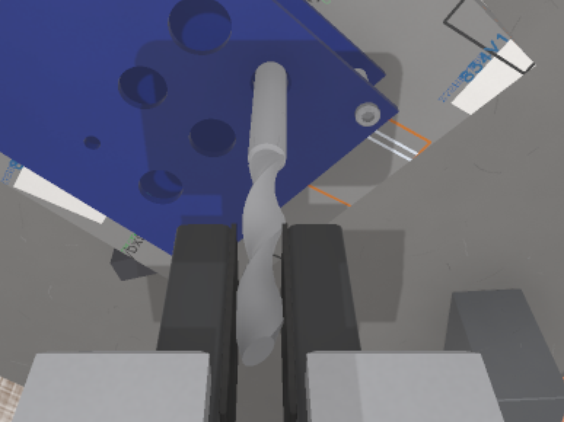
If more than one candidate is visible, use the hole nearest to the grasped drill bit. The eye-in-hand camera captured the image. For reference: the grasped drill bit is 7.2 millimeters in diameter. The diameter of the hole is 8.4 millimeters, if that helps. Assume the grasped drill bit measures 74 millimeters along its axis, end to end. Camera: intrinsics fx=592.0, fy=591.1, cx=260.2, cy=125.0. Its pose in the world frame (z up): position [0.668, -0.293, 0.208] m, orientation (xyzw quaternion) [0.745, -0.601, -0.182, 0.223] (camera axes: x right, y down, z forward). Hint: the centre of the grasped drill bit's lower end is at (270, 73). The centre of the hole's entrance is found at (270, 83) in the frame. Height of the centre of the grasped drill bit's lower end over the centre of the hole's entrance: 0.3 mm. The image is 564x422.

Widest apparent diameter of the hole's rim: 35 px
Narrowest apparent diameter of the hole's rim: 31 px
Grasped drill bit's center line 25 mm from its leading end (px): (267, 136)
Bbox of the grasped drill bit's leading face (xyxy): [258, 63, 283, 84]
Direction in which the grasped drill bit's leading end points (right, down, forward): [0.04, -0.57, 0.82]
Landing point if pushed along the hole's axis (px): (270, 73)
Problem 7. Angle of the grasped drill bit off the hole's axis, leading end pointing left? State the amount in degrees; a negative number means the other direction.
-2
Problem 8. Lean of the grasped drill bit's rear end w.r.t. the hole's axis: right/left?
Left
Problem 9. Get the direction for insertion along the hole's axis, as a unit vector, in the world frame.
[0.00, 0.00, -1.00]
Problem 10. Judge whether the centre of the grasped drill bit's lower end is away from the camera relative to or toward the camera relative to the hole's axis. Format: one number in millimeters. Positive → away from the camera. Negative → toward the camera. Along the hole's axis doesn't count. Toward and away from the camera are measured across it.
-3
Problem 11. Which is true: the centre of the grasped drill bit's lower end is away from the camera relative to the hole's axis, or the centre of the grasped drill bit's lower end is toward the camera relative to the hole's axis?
Toward
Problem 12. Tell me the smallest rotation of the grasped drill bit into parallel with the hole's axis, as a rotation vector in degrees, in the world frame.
[2, 1, 0]
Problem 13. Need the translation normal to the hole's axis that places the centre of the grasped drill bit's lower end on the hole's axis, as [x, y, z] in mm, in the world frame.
[-2.6, -0.6, 0.0]
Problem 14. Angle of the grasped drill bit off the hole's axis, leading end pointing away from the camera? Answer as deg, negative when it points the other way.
-1
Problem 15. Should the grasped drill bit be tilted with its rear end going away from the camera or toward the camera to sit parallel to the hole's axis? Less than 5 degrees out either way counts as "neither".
neither
